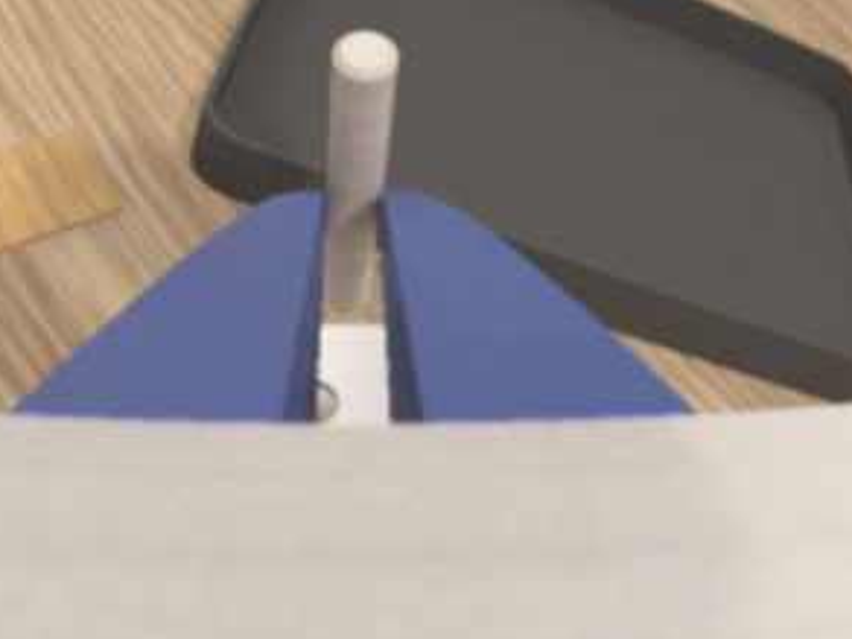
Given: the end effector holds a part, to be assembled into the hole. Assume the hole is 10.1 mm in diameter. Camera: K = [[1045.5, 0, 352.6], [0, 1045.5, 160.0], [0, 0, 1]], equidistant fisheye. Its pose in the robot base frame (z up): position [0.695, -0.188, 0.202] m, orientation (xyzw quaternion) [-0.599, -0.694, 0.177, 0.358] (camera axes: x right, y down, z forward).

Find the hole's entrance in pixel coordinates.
(312, 401)
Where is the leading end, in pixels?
(346, 296)
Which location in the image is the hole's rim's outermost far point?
(313, 380)
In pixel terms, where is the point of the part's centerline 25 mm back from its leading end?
(352, 222)
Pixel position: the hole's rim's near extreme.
(310, 423)
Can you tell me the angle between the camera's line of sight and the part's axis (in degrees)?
28
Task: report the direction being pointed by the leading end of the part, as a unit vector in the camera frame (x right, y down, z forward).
[-0.04, 0.58, 0.81]
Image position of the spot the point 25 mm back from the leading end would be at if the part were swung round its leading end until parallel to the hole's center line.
(353, 203)
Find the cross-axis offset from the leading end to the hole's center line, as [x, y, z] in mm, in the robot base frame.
[3.3, -5.0, -1.3]
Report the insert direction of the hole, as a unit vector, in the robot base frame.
[-0.02, 0.23, -0.97]
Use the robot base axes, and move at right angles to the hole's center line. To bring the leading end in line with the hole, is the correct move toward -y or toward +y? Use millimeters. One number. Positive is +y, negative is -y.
-5.0
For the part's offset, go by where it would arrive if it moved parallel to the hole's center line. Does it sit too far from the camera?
Yes.
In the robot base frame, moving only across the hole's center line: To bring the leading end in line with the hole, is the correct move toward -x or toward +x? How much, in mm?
3.3 mm +x
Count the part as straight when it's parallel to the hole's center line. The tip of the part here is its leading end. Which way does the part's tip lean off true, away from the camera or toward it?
Away
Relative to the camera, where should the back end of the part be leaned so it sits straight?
Away from the camera
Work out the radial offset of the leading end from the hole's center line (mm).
6.1
